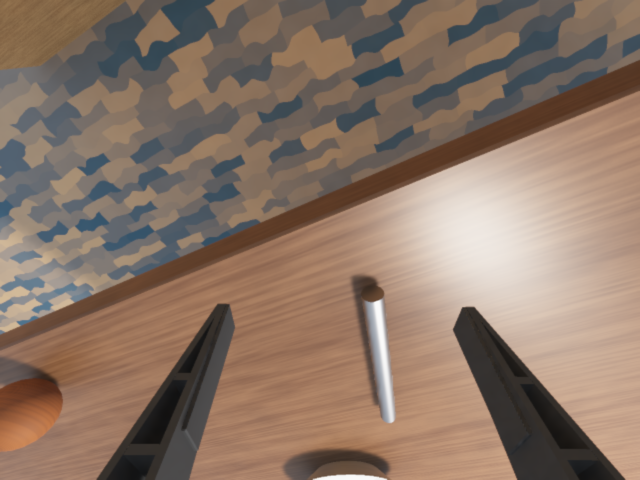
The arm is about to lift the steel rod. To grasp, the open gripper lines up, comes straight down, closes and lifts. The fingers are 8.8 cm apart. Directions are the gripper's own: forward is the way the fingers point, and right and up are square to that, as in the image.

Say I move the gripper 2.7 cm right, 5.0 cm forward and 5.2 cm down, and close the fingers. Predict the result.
The fingers miss it, and close on air.

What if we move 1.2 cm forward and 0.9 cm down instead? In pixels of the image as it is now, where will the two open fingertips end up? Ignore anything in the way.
(243, 308) and (440, 310)

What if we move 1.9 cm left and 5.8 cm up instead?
(130, 175) and (446, 179)
